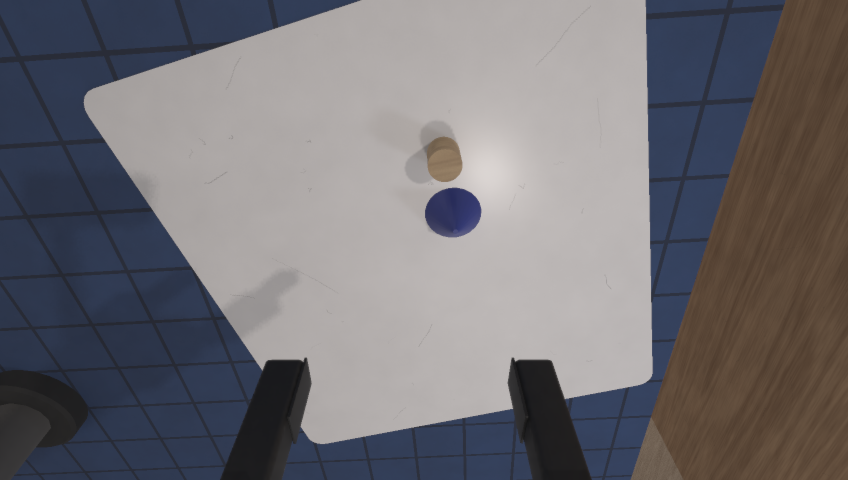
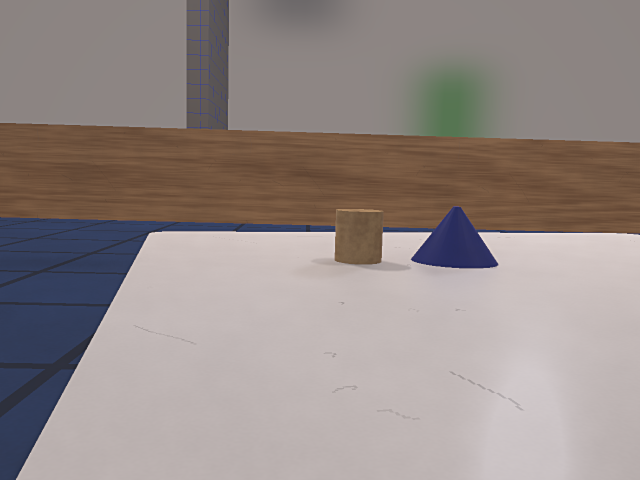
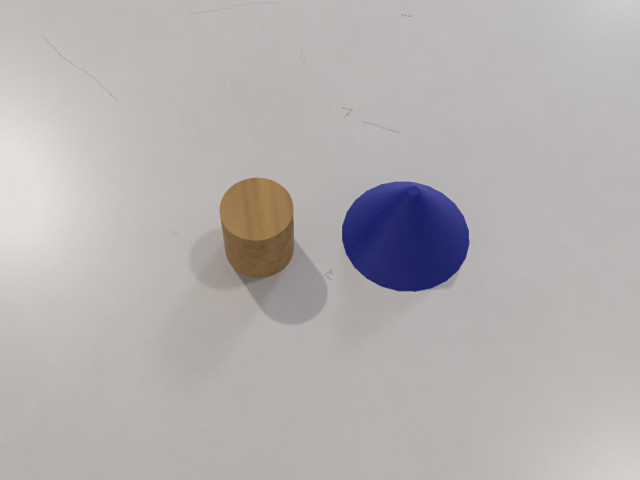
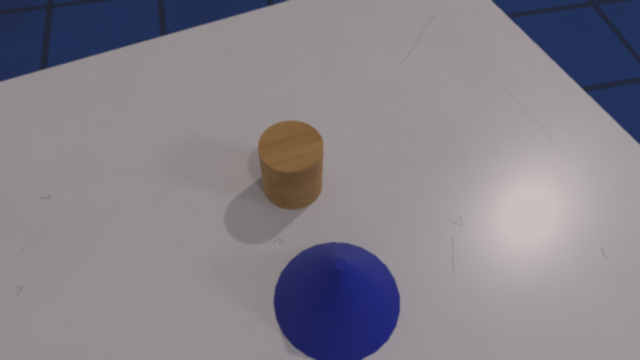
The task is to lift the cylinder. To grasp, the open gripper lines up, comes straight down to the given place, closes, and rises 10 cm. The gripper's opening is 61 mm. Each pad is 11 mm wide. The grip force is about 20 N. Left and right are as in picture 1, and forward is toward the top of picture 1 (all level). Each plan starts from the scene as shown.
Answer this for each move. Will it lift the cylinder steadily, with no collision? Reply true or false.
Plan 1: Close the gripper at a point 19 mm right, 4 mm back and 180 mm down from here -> true
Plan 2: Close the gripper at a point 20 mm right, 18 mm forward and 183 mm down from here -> false
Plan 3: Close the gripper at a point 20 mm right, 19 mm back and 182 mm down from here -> false
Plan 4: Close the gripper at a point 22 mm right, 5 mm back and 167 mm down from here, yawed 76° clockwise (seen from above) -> false
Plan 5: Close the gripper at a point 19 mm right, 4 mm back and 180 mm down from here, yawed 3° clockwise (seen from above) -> true
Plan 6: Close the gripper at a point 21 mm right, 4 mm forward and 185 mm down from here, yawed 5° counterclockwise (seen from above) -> true
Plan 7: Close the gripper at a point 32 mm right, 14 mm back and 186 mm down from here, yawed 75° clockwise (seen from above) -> false
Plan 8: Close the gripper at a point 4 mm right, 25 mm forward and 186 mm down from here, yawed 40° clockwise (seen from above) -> false
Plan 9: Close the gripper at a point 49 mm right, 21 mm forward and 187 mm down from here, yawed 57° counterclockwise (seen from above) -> false
